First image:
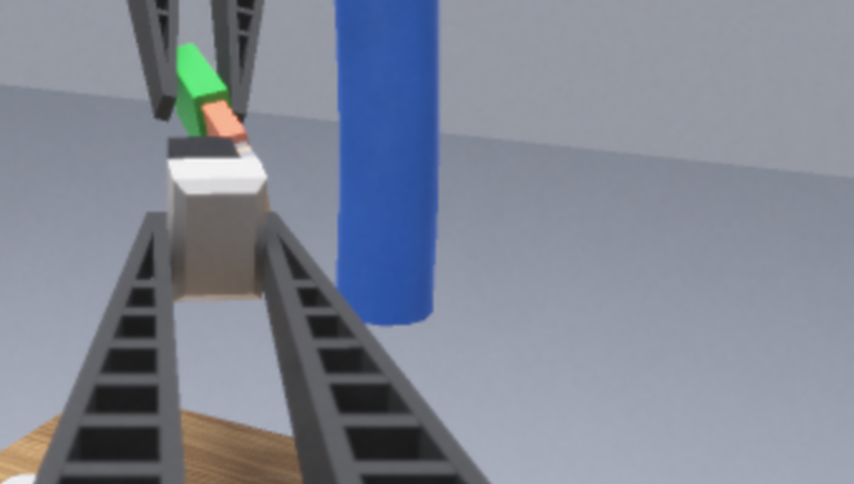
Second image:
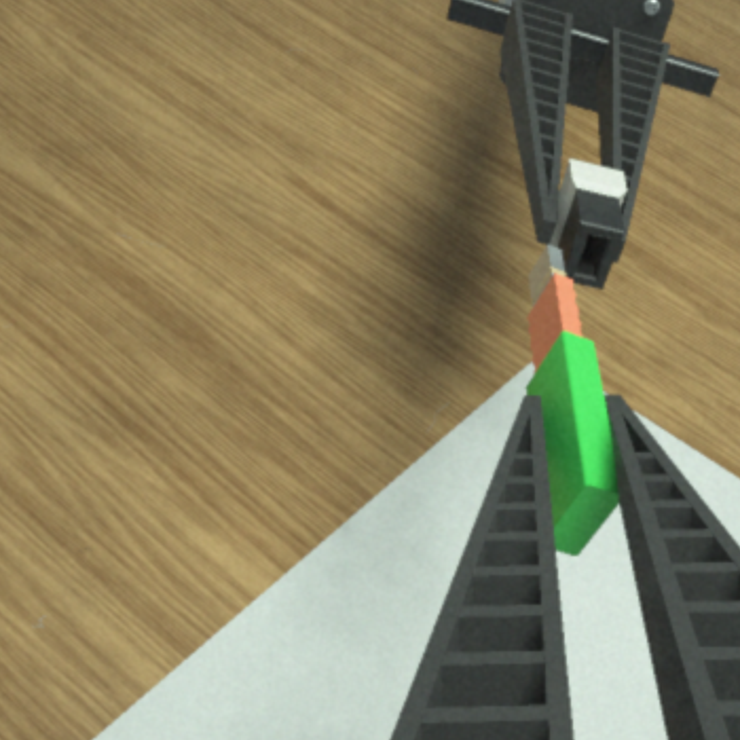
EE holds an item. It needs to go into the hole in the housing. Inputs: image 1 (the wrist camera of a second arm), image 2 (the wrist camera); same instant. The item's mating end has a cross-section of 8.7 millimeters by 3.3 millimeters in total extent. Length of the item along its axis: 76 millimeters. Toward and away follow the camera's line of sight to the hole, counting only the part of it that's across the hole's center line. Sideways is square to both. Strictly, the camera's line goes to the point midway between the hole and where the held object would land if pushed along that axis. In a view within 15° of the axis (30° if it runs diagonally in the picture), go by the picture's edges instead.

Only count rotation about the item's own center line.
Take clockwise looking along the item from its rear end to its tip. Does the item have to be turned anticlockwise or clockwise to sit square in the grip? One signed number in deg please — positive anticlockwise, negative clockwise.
27.3
